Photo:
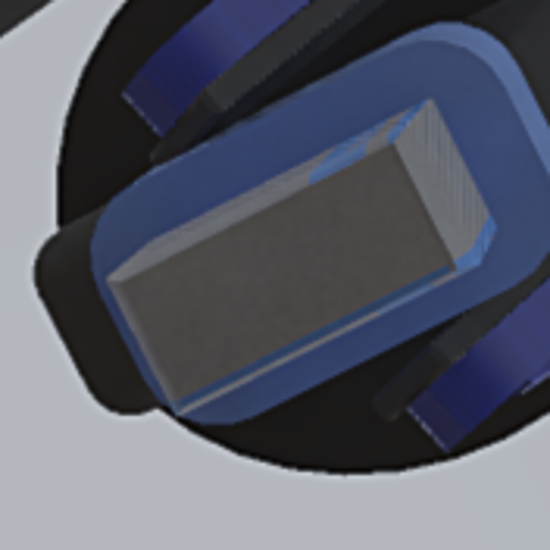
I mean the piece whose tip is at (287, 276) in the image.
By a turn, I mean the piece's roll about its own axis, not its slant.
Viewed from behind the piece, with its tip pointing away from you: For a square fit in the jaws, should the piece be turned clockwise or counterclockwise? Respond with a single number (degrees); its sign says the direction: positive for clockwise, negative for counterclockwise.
15.8
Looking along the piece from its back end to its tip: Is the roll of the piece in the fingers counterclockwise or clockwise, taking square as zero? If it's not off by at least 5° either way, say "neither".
Counterclockwise
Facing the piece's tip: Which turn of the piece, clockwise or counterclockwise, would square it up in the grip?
Counterclockwise
